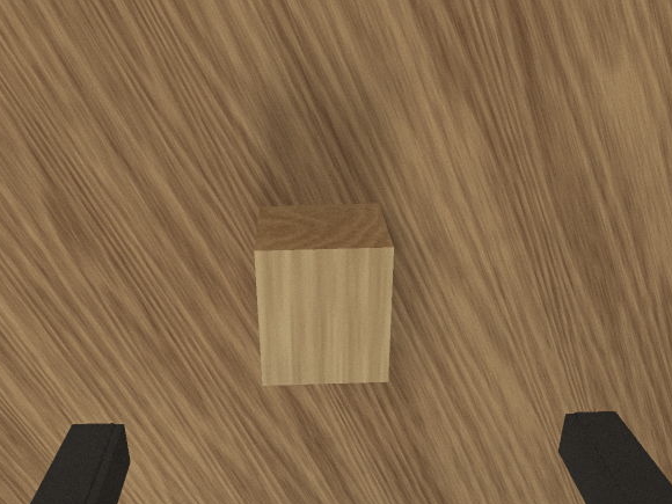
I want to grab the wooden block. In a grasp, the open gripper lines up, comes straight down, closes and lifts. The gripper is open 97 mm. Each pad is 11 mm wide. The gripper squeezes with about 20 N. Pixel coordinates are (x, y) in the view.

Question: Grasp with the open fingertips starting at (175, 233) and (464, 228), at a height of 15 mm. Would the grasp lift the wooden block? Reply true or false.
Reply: true
